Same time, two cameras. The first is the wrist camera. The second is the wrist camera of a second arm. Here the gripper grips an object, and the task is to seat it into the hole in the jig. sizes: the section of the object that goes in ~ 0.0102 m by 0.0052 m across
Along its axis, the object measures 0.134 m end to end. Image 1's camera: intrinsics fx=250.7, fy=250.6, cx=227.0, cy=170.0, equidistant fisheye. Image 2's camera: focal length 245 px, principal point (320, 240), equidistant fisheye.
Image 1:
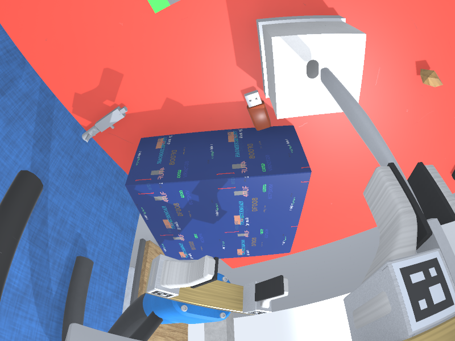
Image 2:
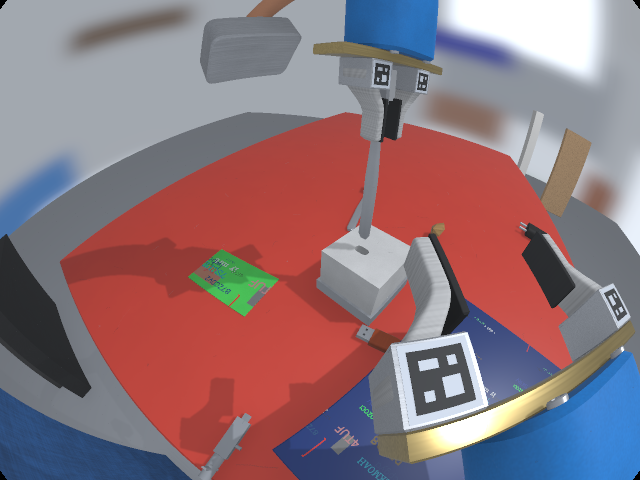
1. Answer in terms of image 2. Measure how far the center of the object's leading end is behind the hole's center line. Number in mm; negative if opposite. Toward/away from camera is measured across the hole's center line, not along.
3

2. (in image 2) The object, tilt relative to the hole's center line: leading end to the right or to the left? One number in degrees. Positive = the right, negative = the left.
1

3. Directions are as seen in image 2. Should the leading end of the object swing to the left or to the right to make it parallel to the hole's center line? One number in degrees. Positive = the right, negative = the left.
-1

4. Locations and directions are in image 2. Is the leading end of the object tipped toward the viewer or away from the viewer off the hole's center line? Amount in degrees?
1° away

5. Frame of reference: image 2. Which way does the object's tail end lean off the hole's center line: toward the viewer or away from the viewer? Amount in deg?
1° toward

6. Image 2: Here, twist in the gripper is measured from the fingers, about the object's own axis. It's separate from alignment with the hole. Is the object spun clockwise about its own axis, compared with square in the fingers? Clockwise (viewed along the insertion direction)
no
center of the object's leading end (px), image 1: (322, 72)
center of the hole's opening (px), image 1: (312, 69)
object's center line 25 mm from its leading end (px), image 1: (338, 91)
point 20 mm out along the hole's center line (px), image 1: (323, 82)
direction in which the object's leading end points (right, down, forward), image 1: [-0.01, -0.70, 0.72]
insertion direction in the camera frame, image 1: [-0.03, -0.70, 0.71]
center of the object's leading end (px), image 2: (363, 237)
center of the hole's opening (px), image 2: (361, 250)
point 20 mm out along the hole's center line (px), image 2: (365, 231)
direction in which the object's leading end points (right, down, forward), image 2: [-0.01, 0.77, 0.64]
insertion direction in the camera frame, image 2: [-0.03, 0.77, 0.63]
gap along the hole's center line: 11 mm
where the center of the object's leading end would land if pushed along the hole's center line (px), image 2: (361, 247)
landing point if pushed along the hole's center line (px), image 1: (316, 65)

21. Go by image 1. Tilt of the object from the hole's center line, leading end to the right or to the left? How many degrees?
1° right

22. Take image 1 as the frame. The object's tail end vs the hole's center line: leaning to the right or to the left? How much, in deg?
1° left

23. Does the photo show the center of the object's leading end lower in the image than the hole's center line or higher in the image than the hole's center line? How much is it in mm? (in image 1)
3 mm higher
